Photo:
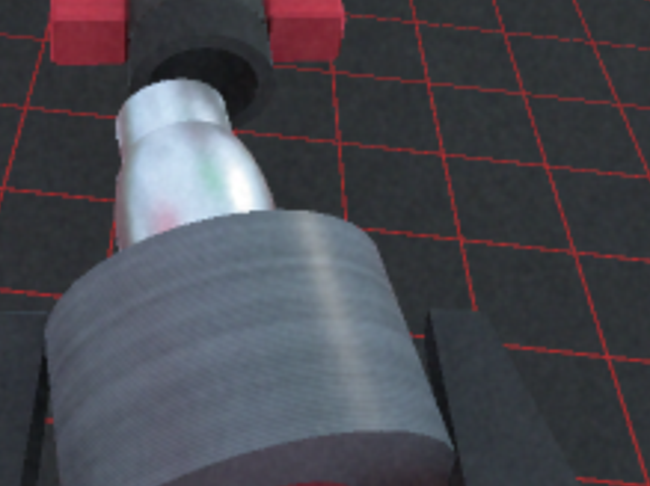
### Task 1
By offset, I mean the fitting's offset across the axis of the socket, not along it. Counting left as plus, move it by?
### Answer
-4.1 mm
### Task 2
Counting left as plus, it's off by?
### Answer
4.1 mm
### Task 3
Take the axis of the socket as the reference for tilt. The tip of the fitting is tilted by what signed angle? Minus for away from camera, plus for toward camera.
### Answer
+5°
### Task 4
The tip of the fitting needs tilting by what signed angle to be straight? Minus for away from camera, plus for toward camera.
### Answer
-5°
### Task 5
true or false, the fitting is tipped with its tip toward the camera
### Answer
true
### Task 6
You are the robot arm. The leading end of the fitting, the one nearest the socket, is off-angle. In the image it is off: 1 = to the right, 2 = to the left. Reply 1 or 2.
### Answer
2
